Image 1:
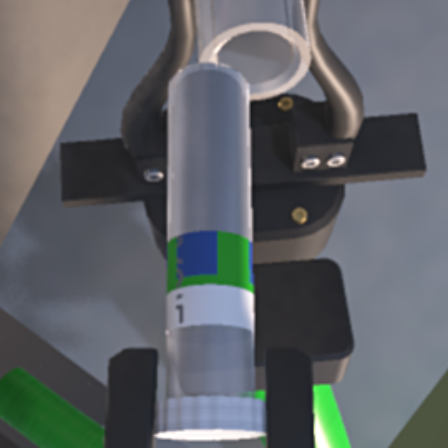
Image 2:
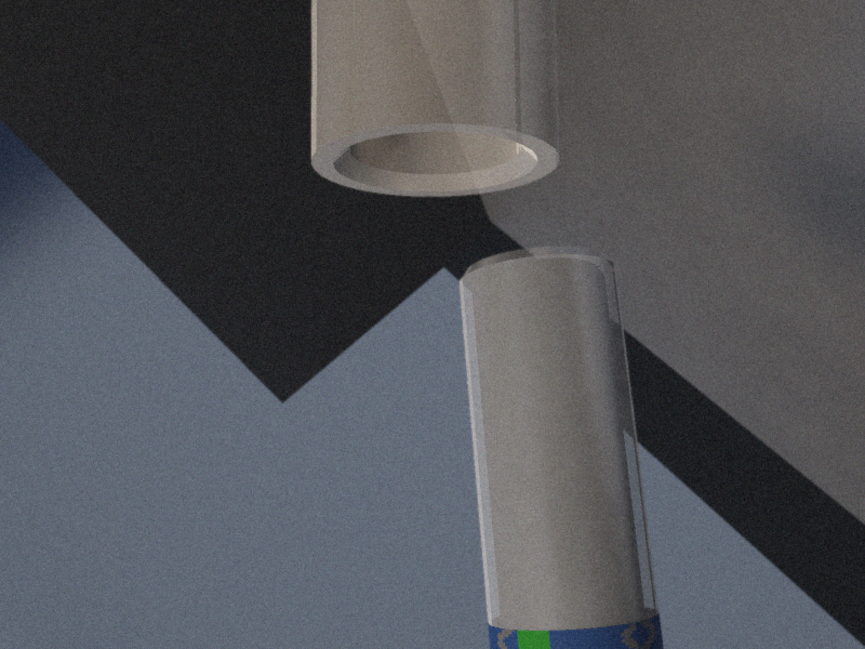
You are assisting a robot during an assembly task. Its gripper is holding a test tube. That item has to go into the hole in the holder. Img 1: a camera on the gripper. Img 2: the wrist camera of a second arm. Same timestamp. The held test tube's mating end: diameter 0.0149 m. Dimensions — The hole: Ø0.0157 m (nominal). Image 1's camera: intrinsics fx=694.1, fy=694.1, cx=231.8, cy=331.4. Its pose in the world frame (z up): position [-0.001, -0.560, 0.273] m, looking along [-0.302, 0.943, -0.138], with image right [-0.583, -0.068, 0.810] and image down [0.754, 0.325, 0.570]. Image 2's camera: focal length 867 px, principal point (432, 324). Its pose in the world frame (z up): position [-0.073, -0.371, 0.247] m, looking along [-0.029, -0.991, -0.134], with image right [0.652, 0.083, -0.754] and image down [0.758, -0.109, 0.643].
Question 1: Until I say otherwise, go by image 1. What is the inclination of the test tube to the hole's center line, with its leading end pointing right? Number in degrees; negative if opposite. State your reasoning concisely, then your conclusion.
Leading end at (208, 83)
50 mm back along its center line: (210, 344)
If it were straight, that would be at (229, 336)
The difference has a component of 21.1 px left
At about 5.95 px/mm, that's 21.1 / 5.95 = 3.5 mm
Its rear end leans asin(3.5 / 50) = 4° that way, so its leading end points right
Answer: +4
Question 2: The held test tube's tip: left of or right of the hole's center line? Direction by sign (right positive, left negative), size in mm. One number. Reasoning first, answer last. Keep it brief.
Leading end at (208, 83), hole at (255, 64)
Gap along the axis ≈ 8.4 mm
Pushed straight in, it lands at (205, 47)
Its miss has a component of 47.6 px left
Scale that way ≈ 5.12 px/mm
Offset = 47.6 / 5.12 = 9.3 mm
Answer: -9.3
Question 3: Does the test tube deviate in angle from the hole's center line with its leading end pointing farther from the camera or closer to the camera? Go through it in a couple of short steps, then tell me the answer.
Leading end at (208, 83)
50 mm back along its center line: (210, 344)
If it were straight, that would be at (229, 336)
The difference has a component of 8.7 px farther from the camera
At about 1.87 px/mm, that's 8.7 / 1.87 = 4.7 mm
Its rear end leans asin(4.7 / 50) = 5° that way, so its leading end points closer to the camera
Answer: Closer
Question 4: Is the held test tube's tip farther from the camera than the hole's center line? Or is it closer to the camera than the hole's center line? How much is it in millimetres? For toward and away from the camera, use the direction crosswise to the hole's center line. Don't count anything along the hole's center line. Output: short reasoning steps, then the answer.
Image 1: leading end at (208, 83), hole at (255, 64)
Image 2: leading end at (535, 266), hole at (435, 165)
Let g be the gap along the axis, d the offset away from image 1's camera, and s the offset to the right in image 1
s ≈ -9.3 mm
In image 1 it looks 2.3 mm out along the axis: 0.77 g + 0.63 d + 0.03 s = 2.3
In image 2 it looks 9.7 mm out along the axis: 0.96 g - 0.29 d + 0.01 s = 9.7
Solving: g = 8.4 mm, d = -6.1 mm
Answer: 6.1 mm closer
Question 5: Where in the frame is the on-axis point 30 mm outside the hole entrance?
(269, 197)
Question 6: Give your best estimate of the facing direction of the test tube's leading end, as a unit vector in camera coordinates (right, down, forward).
[-0.01, -0.97, 0.23]
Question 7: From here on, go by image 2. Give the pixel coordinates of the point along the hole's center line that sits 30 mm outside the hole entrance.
(438, 501)
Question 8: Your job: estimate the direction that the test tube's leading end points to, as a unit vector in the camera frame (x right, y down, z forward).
[-0.08, -0.98, 0.20]
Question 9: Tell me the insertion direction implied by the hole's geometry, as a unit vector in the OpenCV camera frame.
[-0.01, -0.99, 0.11]
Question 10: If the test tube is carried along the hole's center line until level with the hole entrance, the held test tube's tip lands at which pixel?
(533, 181)
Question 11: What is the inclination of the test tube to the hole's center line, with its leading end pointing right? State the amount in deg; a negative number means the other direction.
-4
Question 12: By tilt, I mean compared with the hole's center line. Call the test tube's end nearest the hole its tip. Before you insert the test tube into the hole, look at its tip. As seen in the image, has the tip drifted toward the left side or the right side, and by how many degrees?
The left side, 4 degrees
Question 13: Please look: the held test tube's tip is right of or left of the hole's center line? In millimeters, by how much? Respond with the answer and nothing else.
9.2 mm right
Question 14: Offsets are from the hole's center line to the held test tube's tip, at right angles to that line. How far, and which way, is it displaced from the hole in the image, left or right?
9.2 mm right
